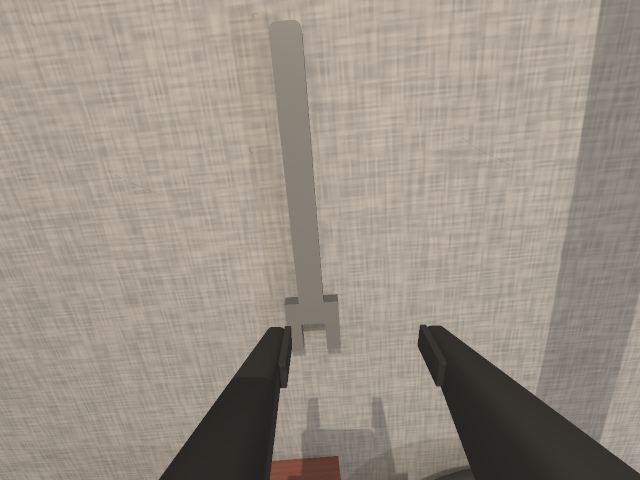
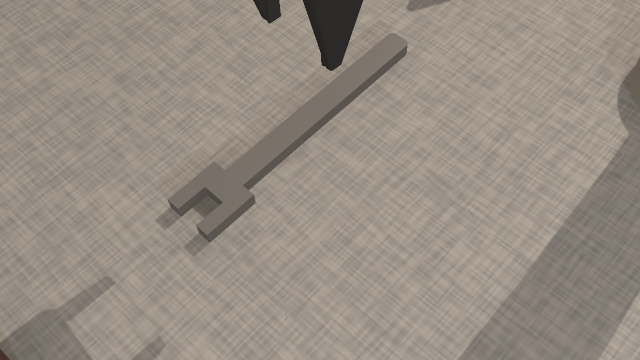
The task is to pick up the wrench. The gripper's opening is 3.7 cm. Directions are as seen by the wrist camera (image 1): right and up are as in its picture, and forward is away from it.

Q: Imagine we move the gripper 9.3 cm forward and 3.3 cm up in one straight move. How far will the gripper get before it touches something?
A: About 9.1 cm

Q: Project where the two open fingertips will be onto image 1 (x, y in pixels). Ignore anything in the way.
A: (305, 232) and (367, 231)

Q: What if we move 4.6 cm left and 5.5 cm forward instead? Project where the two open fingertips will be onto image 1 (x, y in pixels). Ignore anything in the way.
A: (204, 299) and (283, 298)

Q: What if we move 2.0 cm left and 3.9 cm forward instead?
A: (252, 306) and (340, 305)
